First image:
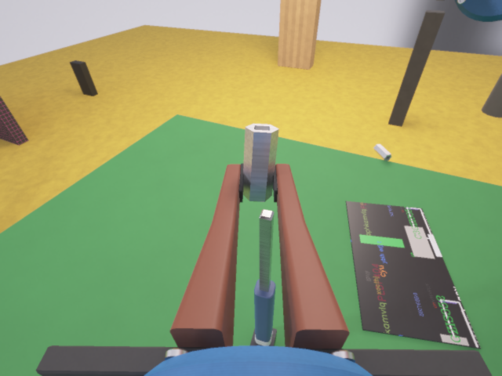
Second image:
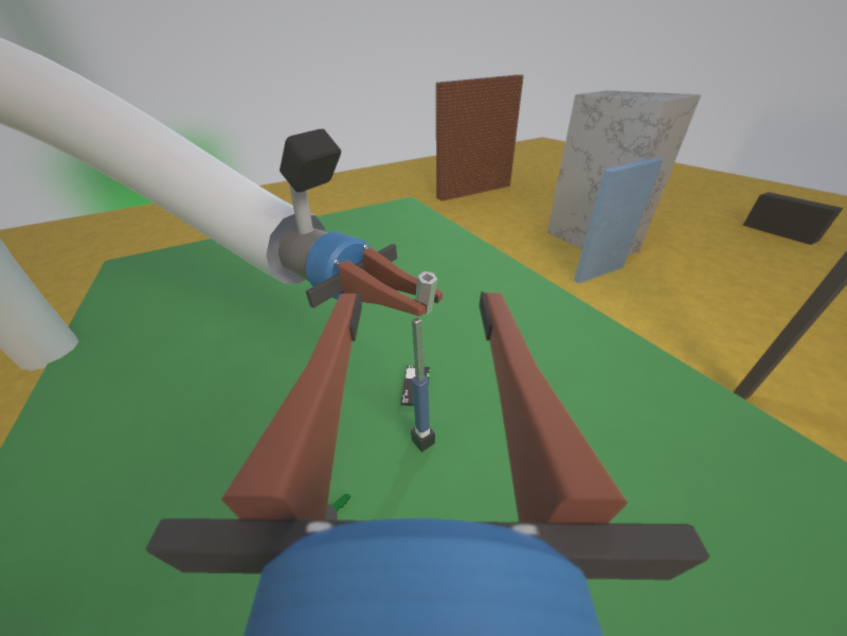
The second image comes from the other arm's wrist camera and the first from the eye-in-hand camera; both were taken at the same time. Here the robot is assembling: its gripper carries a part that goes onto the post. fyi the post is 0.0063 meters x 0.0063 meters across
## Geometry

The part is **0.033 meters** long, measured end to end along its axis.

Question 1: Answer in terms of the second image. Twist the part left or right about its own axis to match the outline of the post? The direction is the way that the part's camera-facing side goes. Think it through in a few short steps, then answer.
Across its lower end, its midline runs from (417, 304) to (429, 312)
Matched to the post, that would run from (418, 303) to (427, 313)
So it's rolled about 16° right
So: left
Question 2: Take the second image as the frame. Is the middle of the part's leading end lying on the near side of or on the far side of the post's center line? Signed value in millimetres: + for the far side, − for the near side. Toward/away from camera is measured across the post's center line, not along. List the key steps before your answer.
The second image: lower end at (423, 308), post at (416, 319)
The first image: lower end at (257, 195), post at (266, 213)
Let g be the gap along the axis, d the offset away from the second image's camera, and s the offset to the right in the second image
s ≈ 5.7 mm
In the second image it looks 8.2 mm out along the axis: 0.79 g + 0.61 d - 0.01 s = 8.2
In the first image it looks 8.7 mm out along the axis: 0.69 g - 0.49 d + 0.53 s = 8.7
Solving: g = 9.3 mm, d = 1.5 mm
So: 1.5
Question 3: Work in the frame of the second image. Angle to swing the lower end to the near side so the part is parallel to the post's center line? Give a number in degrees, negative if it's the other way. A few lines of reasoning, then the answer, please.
Lower end at (423, 308)
30 mm back along its center line: (427, 281)
If it were straight, that would be at (421, 276)
The difference has a component of 4.0 px to the near side
At about 0.69 px/mm, that's 4.0 / 0.69 = 5.8 mm
Its top leans asin(5.8 / 30) = 11° that way, so its lower end points to the far side
So: 11
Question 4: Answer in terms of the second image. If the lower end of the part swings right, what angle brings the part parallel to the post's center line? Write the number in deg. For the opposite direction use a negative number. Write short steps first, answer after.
Lower end at (423, 308)
30 mm back along its center line: (427, 281)
If it were straight, that would be at (421, 276)
The difference has a component of 4.9 px right
At about 1.34 px/mm, that's 4.9 / 1.34 = 3.7 mm
Its top leans asin(3.7 / 30) = 7° that way, so its lower end points left
So: 7
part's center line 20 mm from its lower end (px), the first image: (259, 157)
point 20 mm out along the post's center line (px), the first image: (267, 182)
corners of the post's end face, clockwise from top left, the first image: (263, 208), (273, 210), (270, 218), (260, 216)
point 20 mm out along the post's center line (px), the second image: (415, 299)
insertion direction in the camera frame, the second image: [0.05, 0.79, 0.61]
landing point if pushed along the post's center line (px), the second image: (423, 317)
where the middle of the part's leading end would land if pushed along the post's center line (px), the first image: (257, 208)
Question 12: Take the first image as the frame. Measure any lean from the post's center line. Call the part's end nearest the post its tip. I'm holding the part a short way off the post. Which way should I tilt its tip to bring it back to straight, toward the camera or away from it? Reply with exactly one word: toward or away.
away
